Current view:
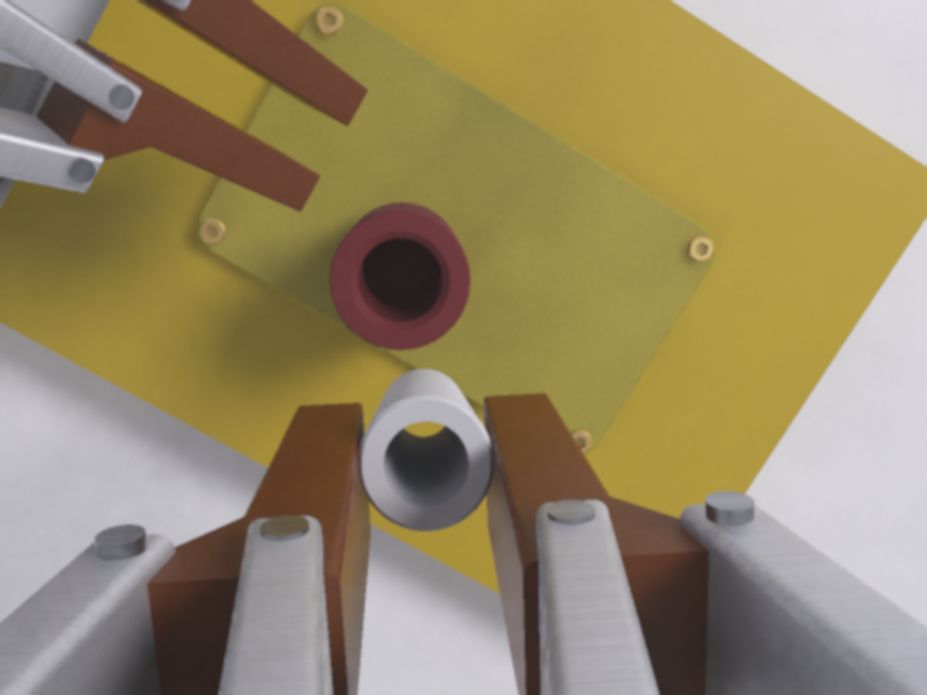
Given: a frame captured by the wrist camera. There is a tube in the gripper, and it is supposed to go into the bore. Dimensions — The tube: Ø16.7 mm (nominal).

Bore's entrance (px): [400, 281]
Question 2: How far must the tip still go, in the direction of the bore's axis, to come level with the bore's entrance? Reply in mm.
Can't tell exactly from nearly end-on: roughly 13 to 37 mm. A side view would help.
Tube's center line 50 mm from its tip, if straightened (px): [427, 488]
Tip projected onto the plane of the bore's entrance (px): [421, 379]
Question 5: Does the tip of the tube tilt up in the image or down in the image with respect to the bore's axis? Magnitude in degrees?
Down, 9°
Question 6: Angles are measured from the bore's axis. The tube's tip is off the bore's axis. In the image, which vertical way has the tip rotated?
Down
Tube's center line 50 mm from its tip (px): [424, 436]
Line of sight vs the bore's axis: 7°
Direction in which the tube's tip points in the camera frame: [-0.04, -0.02, 1.00]
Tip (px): [423, 410]
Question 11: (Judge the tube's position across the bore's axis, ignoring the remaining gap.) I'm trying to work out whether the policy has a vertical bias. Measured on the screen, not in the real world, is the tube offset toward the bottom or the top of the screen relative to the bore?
Bottom
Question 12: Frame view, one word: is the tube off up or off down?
down
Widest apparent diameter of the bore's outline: 85 px
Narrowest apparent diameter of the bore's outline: 84 px
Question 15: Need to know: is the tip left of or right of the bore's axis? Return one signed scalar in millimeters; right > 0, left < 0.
4.7
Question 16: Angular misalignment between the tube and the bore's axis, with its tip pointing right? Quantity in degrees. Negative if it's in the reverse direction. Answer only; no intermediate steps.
0
